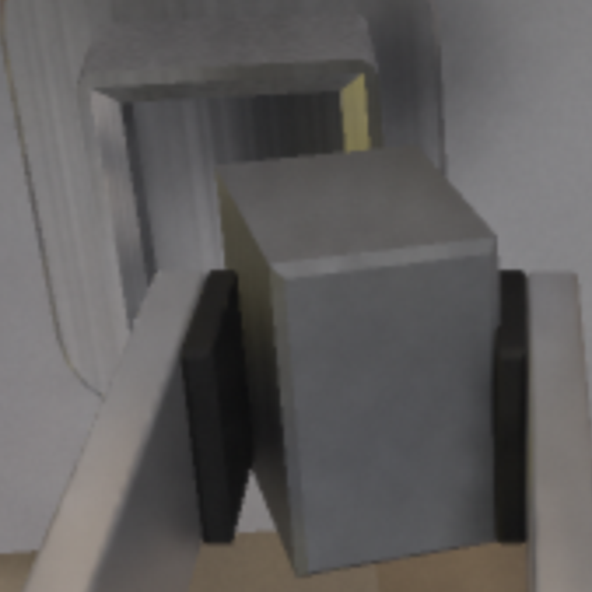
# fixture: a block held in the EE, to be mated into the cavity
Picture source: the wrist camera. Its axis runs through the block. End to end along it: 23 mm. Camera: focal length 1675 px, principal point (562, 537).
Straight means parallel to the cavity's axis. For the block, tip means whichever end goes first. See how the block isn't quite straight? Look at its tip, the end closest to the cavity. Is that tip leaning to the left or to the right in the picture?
Left
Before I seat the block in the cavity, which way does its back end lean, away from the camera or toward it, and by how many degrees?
Toward the camera, by 2 degrees.
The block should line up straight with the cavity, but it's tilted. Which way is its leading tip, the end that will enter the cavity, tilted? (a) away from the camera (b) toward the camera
a
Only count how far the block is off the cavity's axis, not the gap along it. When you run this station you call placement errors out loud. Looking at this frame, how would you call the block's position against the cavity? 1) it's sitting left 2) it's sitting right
2
